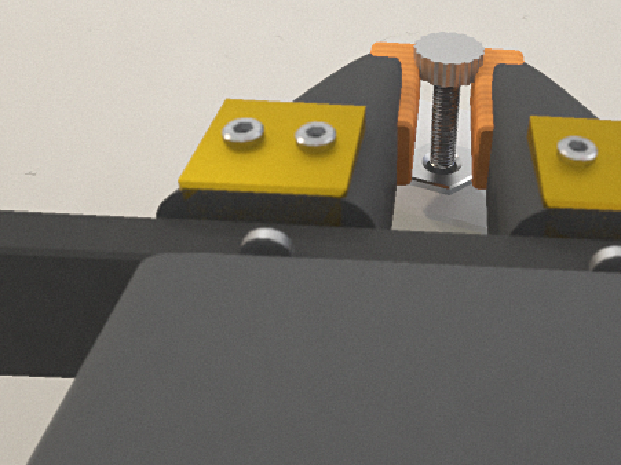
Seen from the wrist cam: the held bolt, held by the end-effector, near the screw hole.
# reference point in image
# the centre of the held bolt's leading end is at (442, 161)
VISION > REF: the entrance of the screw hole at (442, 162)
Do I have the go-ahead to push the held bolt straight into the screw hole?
Yes. It's lined up and straight, so guide it straight in.
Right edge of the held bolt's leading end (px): (454, 162)
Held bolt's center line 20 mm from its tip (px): (448, 69)
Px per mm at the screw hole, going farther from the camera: 3.2
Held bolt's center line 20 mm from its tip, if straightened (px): (448, 69)
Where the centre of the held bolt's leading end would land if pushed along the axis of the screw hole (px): (442, 162)
